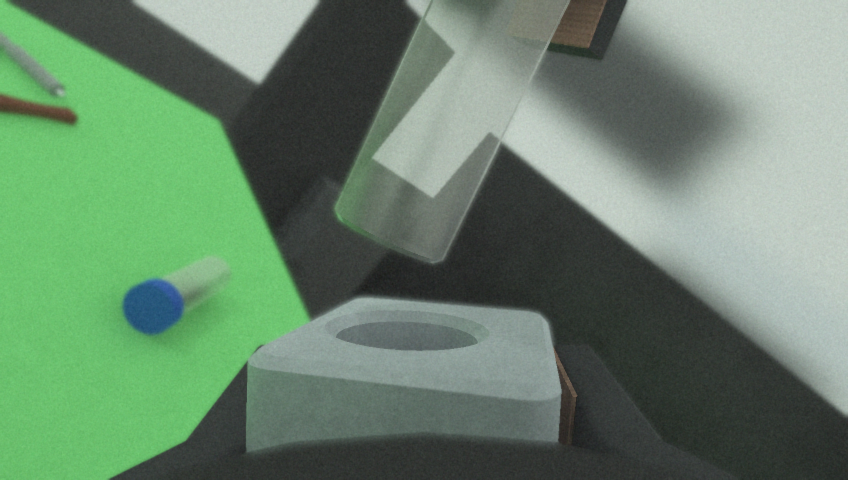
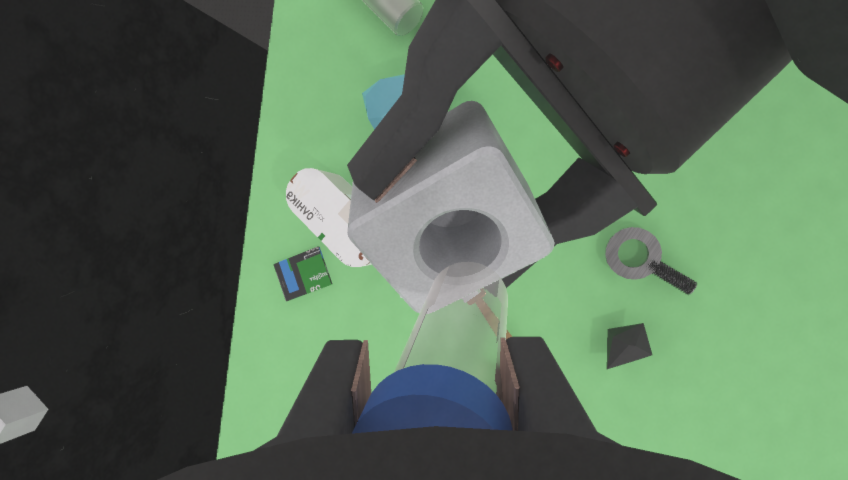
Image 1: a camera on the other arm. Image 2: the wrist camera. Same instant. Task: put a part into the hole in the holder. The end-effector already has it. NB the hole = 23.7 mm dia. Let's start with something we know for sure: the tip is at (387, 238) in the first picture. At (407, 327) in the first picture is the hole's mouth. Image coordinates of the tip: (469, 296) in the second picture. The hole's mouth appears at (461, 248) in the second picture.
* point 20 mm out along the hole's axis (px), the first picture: (413, 208)
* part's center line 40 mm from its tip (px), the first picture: (490, 20)
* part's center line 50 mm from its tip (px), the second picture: (441, 410)
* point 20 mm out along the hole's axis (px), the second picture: (470, 296)
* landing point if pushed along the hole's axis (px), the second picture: (462, 263)
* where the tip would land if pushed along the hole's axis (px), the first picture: (383, 321)

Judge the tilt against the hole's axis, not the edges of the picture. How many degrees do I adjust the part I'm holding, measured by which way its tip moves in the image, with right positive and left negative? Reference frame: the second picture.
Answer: -10°

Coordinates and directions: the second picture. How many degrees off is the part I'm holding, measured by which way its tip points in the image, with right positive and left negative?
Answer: 10°

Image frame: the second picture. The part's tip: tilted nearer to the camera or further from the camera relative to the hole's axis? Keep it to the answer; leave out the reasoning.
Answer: further

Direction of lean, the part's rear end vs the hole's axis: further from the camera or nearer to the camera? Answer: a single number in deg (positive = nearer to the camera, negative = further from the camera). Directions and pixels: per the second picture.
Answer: 21

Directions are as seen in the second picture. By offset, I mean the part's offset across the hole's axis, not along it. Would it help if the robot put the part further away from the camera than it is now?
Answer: No

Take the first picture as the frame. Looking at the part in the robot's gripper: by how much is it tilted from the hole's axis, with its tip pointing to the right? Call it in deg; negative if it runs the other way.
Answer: -23
